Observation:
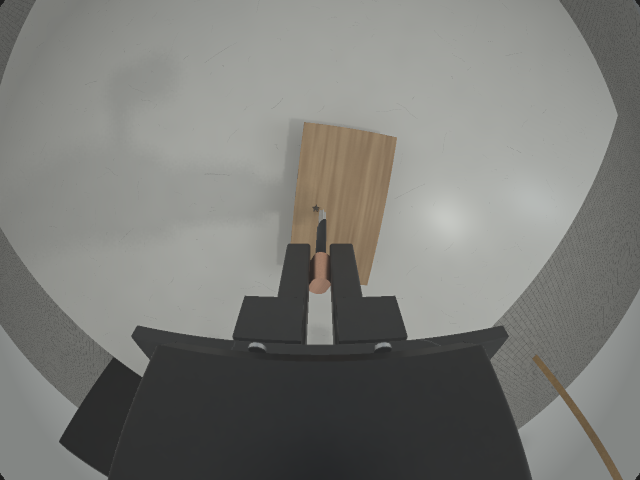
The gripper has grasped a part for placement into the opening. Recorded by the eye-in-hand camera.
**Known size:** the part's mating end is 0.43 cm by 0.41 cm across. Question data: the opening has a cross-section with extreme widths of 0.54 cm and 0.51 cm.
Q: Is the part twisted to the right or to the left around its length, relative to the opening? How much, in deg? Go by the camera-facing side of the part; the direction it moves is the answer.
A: Hard to tell from this view: somewhere between 8 degrees left and 27 degrees right. I'd look again from closer, or from another side.

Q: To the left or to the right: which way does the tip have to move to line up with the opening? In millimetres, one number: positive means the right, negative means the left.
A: -3.7

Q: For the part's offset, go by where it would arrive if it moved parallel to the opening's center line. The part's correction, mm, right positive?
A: -3.7 mm

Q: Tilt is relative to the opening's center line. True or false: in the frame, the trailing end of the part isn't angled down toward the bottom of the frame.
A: False

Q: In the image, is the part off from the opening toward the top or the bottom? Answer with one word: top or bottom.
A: bottom

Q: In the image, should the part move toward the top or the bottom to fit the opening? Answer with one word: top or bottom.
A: top

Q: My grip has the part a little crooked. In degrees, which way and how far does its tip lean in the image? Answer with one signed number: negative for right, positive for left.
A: -3°

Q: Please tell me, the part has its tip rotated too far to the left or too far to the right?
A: Too far to the right.

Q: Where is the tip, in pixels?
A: (322, 211)

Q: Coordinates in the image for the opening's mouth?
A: (316, 208)

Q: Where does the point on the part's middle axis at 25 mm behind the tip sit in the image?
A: (321, 237)

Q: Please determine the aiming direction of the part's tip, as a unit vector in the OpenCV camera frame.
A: [0.03, -0.63, 0.77]
